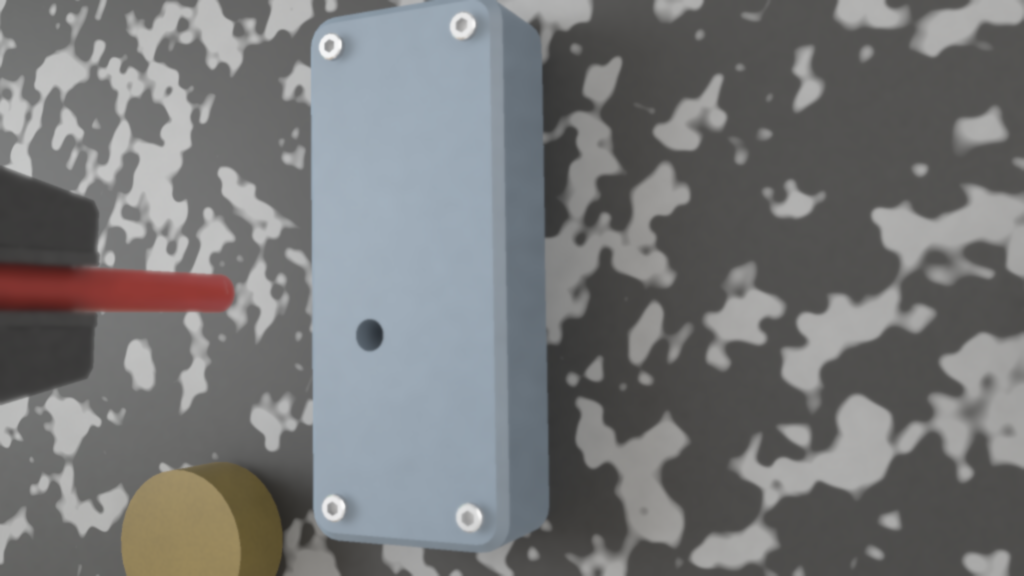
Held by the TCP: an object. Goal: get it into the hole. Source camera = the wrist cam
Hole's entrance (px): [369, 335]
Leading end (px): [219, 293]
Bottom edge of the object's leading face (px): [219, 312]
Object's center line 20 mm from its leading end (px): [95, 289]
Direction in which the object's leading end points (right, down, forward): [0.41, 0.03, 0.91]
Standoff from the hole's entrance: 31.0 mm
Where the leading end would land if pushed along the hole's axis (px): [352, 299]

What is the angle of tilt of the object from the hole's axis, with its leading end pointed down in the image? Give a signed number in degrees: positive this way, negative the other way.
0

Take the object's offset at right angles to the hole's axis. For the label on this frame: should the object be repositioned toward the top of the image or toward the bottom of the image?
Bottom

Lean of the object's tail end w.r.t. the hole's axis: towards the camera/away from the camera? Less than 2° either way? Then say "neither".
neither

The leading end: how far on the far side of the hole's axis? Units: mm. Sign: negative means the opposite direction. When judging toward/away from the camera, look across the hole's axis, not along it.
3.2
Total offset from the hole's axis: 6.5 mm
